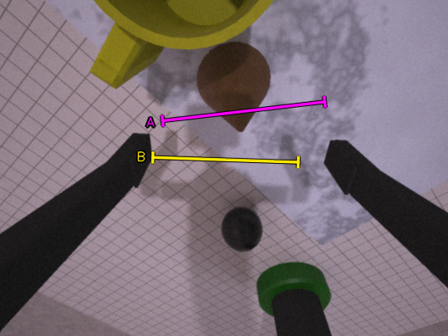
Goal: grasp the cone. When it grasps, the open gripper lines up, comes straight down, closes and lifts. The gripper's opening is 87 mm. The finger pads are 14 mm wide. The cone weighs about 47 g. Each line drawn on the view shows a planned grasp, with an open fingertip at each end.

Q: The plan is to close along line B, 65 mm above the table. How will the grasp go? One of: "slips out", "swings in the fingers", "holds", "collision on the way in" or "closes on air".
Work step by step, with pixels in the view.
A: Open fingertips: (152, 157) and (298, 162)
Way in: clear.
Between the pads: nothing. They close 16 mm to the side of it.
Answer: closes on air
